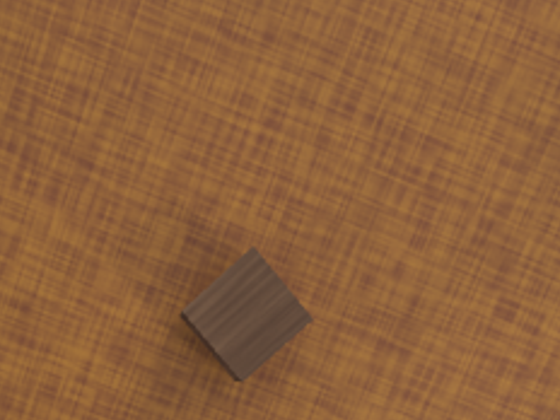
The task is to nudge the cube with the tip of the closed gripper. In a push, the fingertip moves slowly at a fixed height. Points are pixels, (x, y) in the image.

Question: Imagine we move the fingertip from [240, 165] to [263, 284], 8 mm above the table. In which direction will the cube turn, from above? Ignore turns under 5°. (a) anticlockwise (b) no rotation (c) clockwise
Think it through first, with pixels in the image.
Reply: In the image, it goes mostly down.
The center of mass is at [243, 317].
The push's line passes right of the center of mass.
Pushing down, right of the center of mass, turns it clockwise.
Answer: c
